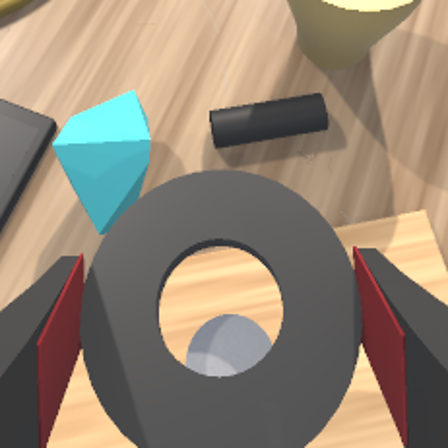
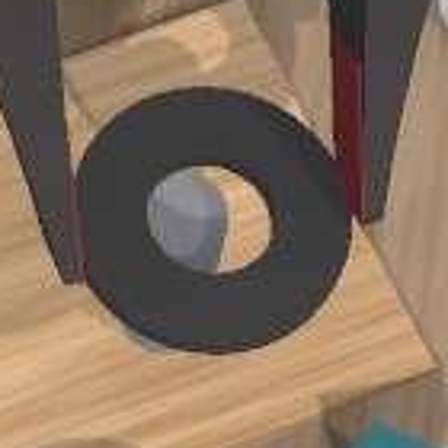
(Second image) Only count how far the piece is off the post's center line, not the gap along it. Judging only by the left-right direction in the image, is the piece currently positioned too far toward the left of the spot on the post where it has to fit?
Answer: No
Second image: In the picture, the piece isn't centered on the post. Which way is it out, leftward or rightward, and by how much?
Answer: Rightward, 5 mm
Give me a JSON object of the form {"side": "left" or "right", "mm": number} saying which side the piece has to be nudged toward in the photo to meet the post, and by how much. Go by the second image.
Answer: {"side": "left", "mm": 5}
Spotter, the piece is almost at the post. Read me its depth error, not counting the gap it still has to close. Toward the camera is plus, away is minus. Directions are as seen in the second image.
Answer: +7 mm
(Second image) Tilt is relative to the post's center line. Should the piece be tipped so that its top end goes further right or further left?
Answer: left
